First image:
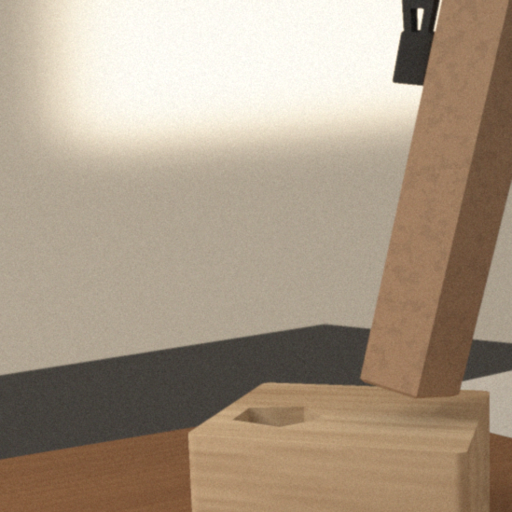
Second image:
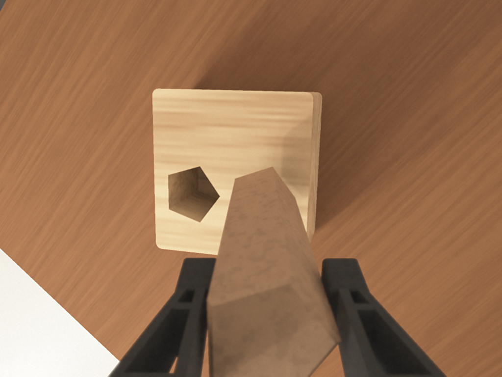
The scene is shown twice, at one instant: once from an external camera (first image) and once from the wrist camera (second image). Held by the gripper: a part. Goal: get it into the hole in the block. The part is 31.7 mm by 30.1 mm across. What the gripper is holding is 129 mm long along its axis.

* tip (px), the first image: [405, 385]
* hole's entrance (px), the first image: [277, 415]
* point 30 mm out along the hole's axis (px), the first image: [274, 332]
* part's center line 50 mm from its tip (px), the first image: [439, 238]
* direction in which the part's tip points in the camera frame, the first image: [-0.12, 0.96, 0.26]
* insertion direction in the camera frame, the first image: [0.07, 0.99, 0.14]
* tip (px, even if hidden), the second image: [262, 196]
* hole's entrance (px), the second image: [191, 194]
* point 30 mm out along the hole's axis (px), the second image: [168, 207]
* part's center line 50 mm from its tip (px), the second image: [263, 228]
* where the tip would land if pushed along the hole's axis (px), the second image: [266, 192]
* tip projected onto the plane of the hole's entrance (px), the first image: [406, 419]
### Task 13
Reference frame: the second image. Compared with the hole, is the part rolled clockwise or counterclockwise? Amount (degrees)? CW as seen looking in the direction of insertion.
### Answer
counterclockwise, 1°
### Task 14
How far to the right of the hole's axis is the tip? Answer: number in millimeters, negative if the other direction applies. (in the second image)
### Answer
42.7
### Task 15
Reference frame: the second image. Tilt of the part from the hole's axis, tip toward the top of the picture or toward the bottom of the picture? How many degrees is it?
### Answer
up, 1°
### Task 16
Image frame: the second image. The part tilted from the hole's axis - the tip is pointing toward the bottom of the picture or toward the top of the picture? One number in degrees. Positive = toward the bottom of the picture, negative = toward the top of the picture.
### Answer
-1
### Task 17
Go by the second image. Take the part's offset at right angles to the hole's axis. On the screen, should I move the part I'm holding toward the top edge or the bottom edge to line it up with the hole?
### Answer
bottom
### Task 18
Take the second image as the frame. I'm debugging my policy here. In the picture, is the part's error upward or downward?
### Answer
Upward
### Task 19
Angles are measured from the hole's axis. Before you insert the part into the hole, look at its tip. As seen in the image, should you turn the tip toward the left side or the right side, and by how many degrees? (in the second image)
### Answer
The right side, 13 degrees
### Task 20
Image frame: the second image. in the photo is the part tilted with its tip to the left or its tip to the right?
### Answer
left
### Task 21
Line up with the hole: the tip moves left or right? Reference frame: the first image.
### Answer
left
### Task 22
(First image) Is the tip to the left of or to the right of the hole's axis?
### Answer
right
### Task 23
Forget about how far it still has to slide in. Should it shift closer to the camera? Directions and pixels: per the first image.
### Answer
No
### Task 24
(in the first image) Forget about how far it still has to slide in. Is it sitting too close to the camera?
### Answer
Yes
